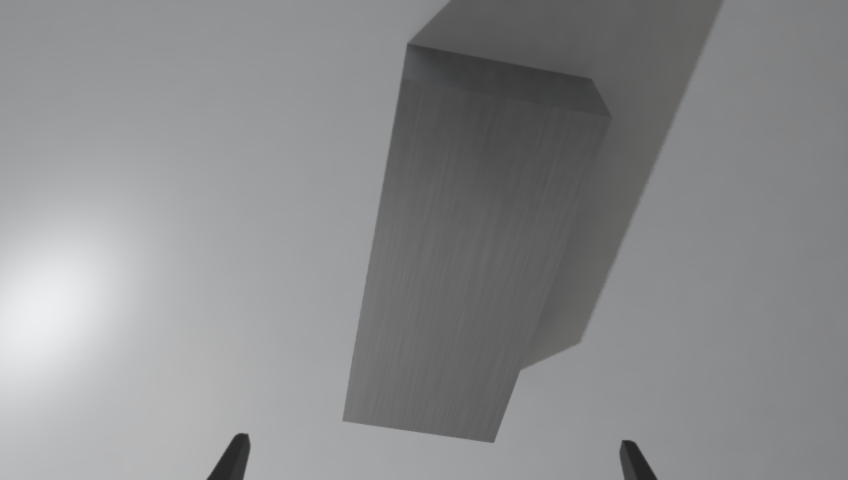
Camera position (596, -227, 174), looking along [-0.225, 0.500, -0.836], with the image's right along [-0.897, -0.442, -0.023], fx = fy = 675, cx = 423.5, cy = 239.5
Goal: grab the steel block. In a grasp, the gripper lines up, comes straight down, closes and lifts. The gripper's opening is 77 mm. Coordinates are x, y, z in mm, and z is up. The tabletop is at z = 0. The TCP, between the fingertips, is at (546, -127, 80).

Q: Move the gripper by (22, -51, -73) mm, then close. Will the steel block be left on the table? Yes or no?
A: Yes
